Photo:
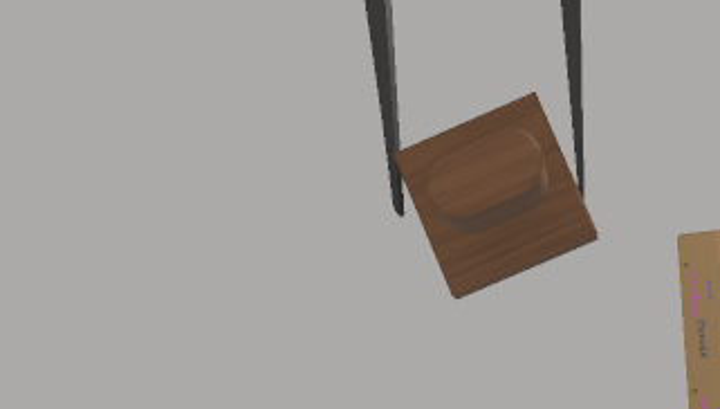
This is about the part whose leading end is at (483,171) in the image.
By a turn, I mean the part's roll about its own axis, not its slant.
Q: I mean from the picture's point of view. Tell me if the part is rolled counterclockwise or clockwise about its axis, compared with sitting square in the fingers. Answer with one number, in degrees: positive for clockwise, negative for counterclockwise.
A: -18

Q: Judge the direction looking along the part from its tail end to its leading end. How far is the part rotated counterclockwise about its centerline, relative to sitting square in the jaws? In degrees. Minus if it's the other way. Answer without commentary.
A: -18

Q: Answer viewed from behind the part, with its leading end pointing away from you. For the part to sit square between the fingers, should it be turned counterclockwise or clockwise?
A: counterclockwise

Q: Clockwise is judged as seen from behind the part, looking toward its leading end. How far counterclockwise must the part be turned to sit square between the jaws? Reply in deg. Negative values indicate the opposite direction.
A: 18

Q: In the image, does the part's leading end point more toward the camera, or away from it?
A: toward
